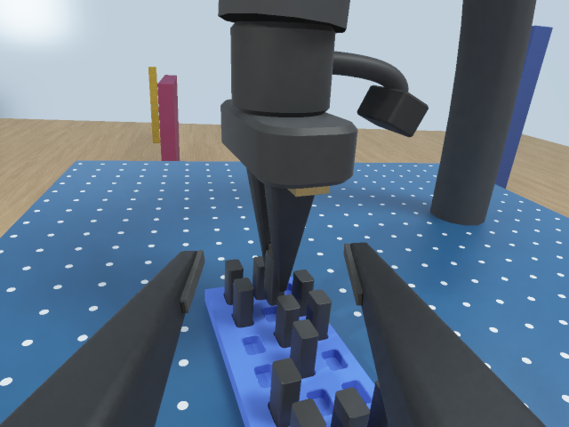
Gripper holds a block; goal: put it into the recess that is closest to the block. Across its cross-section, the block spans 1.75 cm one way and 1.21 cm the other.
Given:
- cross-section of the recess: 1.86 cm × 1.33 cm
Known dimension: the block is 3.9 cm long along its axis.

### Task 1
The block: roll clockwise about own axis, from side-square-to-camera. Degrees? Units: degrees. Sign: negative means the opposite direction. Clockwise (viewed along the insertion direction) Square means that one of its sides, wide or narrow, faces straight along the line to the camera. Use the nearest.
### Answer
-21
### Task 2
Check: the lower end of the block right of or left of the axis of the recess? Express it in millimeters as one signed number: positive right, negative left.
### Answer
0.1
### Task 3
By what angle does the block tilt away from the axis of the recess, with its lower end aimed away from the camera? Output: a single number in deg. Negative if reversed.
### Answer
0
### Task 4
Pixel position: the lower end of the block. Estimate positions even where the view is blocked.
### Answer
[273, 298]
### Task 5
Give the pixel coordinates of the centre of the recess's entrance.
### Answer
[272, 313]
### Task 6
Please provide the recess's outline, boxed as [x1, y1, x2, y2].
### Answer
[260, 305, 284, 322]
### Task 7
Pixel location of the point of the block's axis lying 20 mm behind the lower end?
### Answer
[274, 276]
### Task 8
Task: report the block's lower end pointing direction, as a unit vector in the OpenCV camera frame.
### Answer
[-0.07, 0.93, 0.37]
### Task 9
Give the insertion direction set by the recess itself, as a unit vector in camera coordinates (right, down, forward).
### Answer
[-0.07, 0.92, 0.38]
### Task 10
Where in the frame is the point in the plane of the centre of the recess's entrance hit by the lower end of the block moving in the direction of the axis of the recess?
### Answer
[272, 313]
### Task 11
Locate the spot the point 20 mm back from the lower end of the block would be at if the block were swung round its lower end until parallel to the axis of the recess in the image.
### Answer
[274, 276]
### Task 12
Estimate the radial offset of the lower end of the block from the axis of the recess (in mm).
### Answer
0.2 mm
